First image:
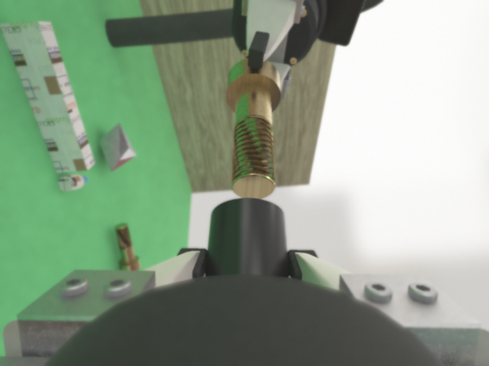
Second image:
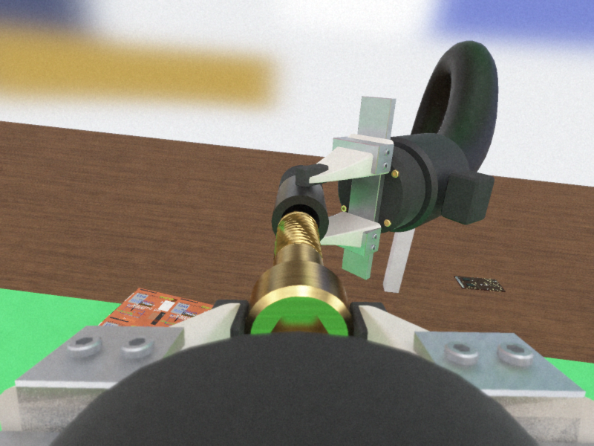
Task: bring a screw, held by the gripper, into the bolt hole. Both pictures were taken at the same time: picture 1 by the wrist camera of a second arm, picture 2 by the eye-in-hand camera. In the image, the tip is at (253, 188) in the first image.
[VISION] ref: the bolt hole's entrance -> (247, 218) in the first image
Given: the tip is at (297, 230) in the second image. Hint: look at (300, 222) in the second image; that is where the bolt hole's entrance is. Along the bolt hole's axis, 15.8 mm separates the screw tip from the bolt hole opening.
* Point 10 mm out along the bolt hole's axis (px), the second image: (299, 230)
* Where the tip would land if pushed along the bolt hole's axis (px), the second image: (298, 218)
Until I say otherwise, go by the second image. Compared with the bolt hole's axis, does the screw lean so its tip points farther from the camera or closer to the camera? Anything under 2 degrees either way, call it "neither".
neither
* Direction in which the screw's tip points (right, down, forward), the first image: [-0.02, 0.81, -0.58]
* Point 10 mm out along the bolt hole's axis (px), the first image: (248, 198)
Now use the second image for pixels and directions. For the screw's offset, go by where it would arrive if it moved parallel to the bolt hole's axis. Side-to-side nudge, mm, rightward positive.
1 mm
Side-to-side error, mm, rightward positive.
-1 mm
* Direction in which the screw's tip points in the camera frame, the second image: [0.00, -0.36, 0.93]
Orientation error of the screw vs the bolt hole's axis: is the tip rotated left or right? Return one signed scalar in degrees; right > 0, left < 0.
-1
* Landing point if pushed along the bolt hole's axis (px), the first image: (253, 220)
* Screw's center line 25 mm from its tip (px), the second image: (297, 252)
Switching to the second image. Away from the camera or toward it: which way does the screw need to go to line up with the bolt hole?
away
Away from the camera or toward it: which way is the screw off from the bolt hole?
toward
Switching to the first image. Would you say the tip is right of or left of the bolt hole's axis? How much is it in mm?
2 mm right
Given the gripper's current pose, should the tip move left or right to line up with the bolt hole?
Left
